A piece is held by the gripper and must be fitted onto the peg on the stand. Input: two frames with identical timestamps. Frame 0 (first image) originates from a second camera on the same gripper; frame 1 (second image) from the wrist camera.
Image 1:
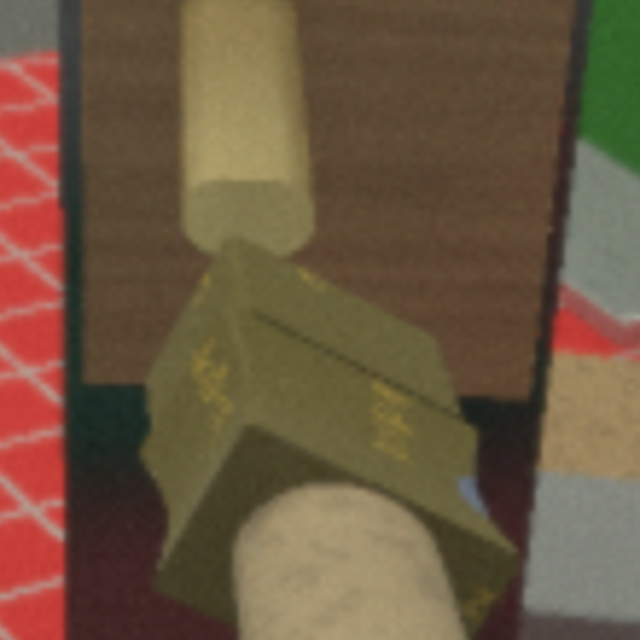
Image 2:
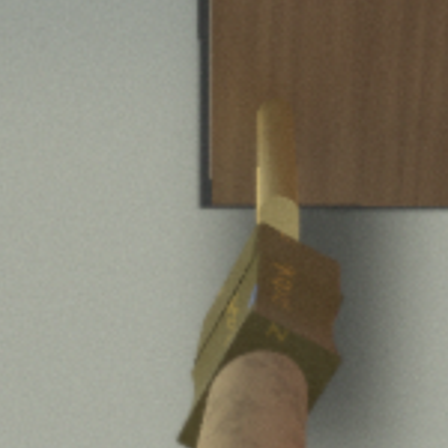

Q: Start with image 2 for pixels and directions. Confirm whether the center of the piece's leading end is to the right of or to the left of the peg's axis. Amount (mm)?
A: 1.3 mm left
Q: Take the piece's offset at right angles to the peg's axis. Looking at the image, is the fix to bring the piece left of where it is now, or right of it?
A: The fix is to bring it right.
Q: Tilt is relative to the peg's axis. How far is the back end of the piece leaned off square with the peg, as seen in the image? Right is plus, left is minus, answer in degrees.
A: -3°
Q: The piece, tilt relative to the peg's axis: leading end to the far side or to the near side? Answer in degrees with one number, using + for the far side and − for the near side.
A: 3
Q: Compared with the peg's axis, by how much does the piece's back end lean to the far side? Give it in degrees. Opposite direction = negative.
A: -3
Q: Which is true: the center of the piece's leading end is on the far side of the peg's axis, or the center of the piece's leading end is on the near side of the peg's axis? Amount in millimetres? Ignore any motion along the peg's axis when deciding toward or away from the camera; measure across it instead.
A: 2.6 mm to the near side
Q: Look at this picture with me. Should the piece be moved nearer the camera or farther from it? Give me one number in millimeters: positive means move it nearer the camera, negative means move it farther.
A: -2.6 mm
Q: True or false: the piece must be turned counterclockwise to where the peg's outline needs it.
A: True
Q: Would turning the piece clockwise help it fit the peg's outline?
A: No.
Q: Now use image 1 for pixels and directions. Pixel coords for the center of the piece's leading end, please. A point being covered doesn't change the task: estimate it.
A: [291, 362]
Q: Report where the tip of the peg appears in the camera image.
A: [248, 218]
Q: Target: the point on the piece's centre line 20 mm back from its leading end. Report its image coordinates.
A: [319, 486]
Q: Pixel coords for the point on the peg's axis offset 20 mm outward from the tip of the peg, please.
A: [253, 329]
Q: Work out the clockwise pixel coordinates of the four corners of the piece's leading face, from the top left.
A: [229, 228], [441, 339], [350, 486], [141, 385]
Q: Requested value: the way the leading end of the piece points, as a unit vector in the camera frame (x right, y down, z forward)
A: [-0.12, -0.58, 0.80]
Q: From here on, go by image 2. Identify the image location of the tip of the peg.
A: [278, 229]
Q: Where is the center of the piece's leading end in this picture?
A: [270, 294]
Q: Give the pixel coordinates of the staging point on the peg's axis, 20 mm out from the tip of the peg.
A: [279, 286]
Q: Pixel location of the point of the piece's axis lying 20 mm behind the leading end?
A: [262, 357]
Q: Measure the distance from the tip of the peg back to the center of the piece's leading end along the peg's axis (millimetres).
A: 27.8
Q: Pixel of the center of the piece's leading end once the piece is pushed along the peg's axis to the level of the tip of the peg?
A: [269, 213]
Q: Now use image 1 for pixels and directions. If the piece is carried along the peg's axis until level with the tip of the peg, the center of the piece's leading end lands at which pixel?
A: [280, 202]
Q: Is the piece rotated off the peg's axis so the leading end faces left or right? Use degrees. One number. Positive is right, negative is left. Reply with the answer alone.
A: -4
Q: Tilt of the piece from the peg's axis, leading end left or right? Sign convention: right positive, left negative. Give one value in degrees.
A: -4
